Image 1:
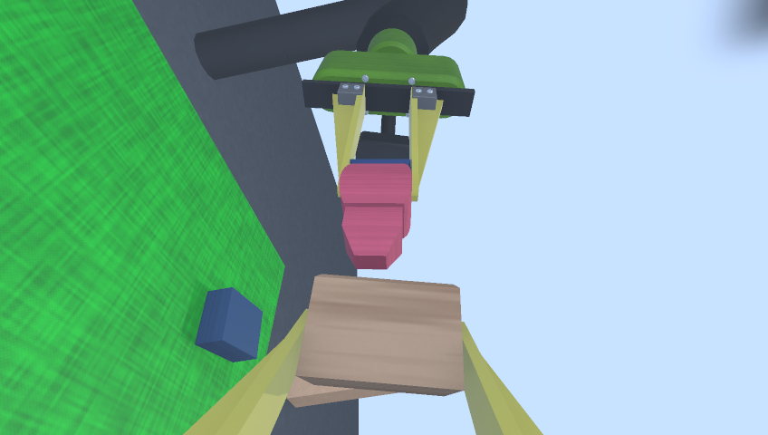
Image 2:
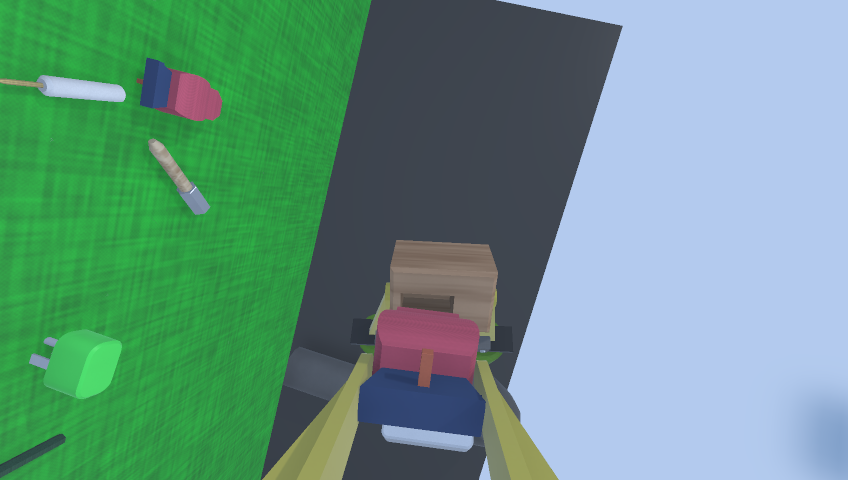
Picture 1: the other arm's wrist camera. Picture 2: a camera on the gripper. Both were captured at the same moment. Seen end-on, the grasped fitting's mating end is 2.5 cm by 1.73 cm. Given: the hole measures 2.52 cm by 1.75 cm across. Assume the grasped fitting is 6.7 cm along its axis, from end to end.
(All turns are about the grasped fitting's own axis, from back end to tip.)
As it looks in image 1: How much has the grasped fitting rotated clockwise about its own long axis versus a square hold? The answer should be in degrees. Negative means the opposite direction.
-4
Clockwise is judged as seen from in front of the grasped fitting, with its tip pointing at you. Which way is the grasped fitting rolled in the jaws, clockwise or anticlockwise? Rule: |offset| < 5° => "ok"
ok
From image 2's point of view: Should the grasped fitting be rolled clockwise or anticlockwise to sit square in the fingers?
anticlockwise
